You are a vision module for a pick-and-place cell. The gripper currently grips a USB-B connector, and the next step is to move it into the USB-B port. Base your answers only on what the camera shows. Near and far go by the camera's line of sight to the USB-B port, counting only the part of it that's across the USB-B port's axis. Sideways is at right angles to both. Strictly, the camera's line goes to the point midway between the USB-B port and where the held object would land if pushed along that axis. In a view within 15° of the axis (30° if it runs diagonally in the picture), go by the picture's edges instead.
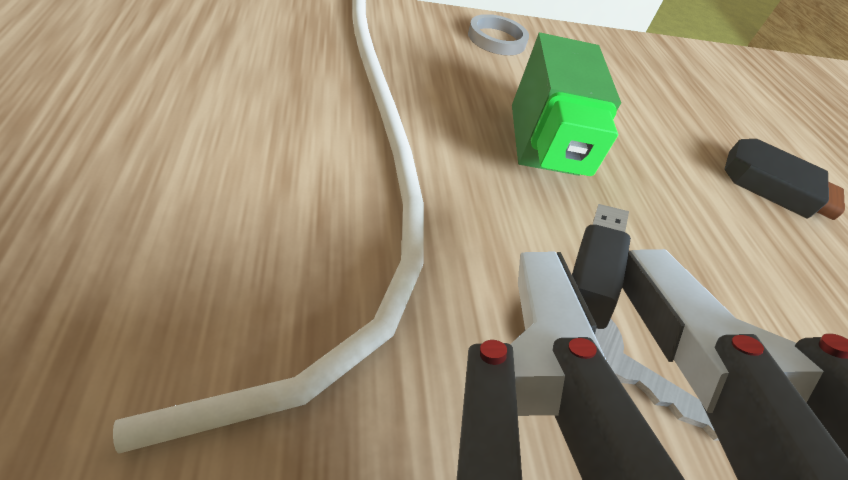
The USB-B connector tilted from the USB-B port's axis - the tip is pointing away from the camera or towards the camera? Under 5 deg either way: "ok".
Away

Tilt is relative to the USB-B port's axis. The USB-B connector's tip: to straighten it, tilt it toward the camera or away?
Toward, by 14°.

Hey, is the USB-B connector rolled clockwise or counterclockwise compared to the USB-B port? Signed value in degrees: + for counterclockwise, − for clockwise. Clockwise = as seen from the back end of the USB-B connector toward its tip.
12

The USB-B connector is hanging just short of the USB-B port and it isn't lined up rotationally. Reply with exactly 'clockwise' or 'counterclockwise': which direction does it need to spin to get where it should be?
clockwise

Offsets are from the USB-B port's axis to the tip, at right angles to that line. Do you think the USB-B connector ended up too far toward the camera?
Yes

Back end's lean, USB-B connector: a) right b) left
b

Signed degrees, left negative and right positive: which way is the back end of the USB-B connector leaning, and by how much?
-16°

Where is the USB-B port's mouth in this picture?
(577, 151)

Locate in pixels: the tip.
(610, 217)

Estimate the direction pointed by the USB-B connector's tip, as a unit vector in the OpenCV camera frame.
[0.40, -0.62, 0.67]

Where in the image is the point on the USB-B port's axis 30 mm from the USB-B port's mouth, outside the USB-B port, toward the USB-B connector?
(593, 213)

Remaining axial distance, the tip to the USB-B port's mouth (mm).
39.6 mm

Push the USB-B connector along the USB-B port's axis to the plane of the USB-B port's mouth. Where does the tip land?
(586, 131)
